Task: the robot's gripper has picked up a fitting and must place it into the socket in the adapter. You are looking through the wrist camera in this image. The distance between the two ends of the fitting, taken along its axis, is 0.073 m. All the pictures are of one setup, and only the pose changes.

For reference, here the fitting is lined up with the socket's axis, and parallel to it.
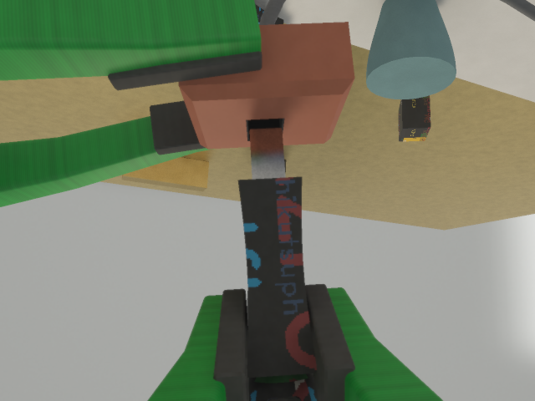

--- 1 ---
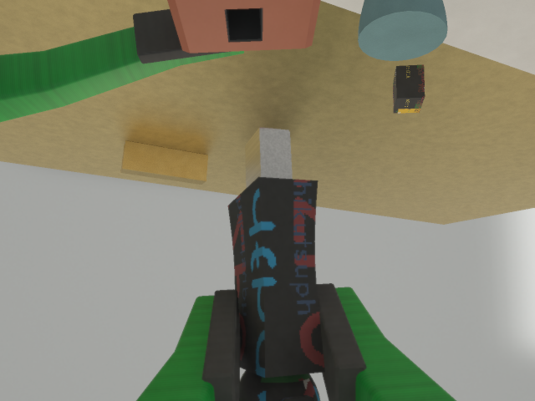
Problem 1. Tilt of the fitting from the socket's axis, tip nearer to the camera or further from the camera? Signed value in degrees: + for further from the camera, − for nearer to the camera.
0
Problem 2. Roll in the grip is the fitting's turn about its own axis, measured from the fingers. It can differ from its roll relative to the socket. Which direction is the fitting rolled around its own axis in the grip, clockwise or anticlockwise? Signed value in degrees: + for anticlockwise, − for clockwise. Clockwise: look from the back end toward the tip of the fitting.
-18
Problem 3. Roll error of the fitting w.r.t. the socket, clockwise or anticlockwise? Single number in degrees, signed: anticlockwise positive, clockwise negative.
-18
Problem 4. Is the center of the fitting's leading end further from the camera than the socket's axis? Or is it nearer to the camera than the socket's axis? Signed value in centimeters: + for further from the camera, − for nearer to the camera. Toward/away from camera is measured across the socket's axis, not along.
0.45
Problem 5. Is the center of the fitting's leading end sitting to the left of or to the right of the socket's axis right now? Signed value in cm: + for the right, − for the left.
0.40
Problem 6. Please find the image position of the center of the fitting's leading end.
(266, 137)
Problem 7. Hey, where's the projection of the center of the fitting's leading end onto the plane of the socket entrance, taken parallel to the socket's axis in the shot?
(260, 35)
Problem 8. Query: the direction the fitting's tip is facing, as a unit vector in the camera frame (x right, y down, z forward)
[-0.04, -0.97, 0.23]

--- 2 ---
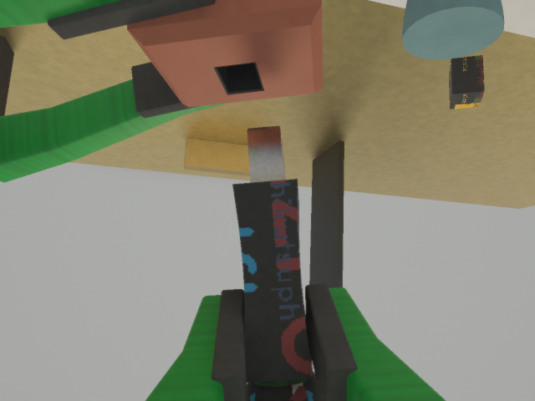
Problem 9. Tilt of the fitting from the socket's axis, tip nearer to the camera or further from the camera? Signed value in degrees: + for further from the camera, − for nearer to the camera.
-2
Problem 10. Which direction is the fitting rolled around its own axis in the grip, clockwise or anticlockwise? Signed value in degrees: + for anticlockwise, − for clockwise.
6
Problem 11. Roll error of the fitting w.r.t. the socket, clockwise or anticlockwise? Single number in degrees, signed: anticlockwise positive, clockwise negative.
-2
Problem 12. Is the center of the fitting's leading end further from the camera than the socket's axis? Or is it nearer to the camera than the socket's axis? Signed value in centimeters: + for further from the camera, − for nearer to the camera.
0.98
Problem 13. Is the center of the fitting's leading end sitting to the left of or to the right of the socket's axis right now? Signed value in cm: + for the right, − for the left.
0.53
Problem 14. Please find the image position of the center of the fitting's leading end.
(265, 135)
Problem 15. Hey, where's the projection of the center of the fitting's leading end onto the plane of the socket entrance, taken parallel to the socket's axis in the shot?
(263, 97)
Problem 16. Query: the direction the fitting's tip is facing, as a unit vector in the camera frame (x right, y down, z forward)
[-0.07, -0.98, 0.17]

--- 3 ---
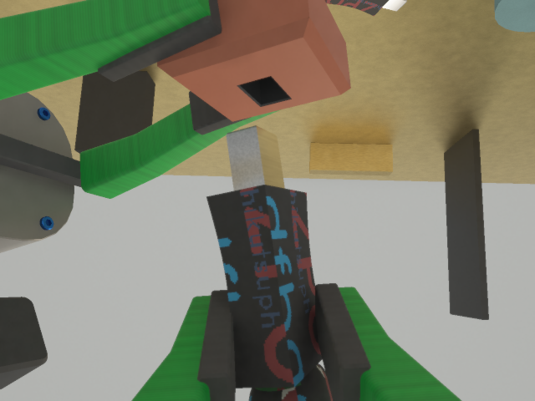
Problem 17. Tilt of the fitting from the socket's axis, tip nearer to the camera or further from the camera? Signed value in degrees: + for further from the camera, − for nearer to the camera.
-7
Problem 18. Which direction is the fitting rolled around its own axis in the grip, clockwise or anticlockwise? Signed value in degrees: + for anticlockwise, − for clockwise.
25
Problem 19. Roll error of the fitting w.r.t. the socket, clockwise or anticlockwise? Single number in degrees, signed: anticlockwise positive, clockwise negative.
0
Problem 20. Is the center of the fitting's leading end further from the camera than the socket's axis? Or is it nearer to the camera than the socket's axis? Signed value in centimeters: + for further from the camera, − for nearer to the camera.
-0.39
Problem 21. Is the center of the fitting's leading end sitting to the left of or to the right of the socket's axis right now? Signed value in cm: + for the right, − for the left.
-0.39
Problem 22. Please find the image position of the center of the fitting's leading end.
(252, 133)
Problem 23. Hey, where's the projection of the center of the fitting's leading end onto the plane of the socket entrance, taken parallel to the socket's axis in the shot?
(249, 86)
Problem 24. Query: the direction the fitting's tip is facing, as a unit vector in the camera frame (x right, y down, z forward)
[-0.15, -0.98, 0.10]

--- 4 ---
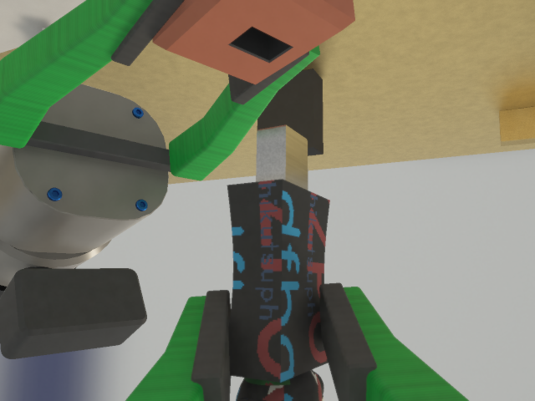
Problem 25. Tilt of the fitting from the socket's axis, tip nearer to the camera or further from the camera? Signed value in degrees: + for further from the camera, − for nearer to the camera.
-4
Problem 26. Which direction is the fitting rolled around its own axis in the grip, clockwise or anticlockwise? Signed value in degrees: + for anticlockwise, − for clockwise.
30
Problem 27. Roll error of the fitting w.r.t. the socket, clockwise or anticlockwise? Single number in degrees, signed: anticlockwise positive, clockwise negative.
-19
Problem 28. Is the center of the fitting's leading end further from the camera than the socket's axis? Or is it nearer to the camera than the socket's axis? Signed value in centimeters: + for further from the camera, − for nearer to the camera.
0.40
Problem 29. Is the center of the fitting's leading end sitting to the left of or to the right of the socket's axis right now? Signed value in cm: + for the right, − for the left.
0.42
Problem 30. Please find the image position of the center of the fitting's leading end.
(283, 134)
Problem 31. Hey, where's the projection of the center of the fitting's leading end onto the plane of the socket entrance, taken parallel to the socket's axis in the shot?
(277, 53)
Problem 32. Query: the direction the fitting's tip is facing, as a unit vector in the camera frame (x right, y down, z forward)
[0.01, -0.99, 0.17]

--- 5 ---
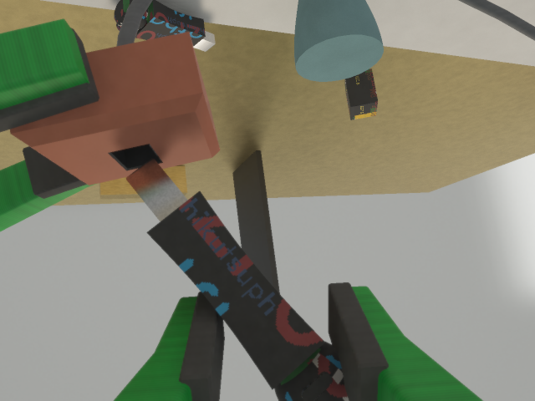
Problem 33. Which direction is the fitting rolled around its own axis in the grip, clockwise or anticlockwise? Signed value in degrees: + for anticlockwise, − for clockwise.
-1
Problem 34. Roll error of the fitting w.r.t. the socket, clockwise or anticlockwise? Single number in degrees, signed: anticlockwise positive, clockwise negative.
-1
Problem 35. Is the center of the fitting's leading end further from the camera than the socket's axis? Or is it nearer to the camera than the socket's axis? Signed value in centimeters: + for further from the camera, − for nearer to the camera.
0.30
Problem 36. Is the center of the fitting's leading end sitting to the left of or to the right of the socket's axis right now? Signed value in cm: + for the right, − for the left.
0.11
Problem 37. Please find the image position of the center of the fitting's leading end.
(145, 174)
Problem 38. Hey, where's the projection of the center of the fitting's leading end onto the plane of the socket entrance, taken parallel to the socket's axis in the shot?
(142, 161)
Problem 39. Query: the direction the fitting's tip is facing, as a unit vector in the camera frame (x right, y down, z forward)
[-0.64, -0.76, 0.11]

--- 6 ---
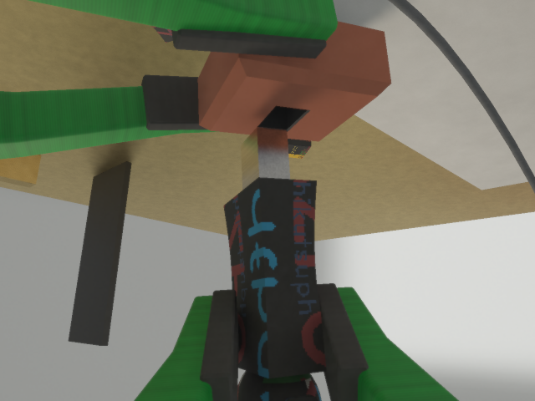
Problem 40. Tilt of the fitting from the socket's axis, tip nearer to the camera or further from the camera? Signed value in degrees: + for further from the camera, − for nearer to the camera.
-1
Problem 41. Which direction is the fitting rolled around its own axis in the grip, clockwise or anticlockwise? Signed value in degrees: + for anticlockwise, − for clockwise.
-20
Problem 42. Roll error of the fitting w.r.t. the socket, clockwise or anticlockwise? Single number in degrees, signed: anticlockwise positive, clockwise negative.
1
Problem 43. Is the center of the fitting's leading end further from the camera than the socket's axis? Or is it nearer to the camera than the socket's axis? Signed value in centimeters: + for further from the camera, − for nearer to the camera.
-0.04
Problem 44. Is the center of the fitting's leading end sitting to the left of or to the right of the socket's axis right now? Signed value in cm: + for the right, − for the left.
-0.53
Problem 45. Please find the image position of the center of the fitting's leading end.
(262, 137)
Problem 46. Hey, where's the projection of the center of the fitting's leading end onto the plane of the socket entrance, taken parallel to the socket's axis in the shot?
(261, 120)
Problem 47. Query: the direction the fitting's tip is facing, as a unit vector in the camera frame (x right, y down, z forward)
[-0.06, -0.97, 0.22]

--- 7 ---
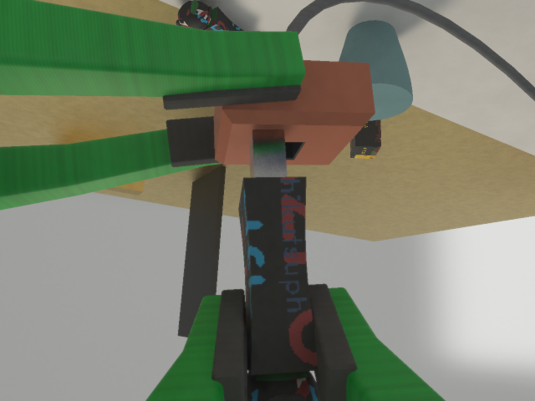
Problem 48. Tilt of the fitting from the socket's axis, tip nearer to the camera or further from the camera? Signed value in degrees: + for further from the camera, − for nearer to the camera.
1
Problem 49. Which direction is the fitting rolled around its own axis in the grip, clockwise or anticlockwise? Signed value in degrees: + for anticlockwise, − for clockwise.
-5
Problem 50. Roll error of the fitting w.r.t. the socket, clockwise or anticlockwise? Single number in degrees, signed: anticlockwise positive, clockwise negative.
3
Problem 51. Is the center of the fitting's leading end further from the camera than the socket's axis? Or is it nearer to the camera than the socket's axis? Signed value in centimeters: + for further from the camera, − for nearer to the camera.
-1.08
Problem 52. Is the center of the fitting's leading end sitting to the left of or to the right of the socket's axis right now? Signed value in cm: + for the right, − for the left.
-0.46
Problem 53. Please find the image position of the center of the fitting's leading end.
(265, 139)
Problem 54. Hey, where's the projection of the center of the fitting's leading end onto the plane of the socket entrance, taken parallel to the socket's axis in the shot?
(265, 137)
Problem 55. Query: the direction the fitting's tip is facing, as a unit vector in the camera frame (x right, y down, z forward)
[-0.05, -0.97, 0.26]
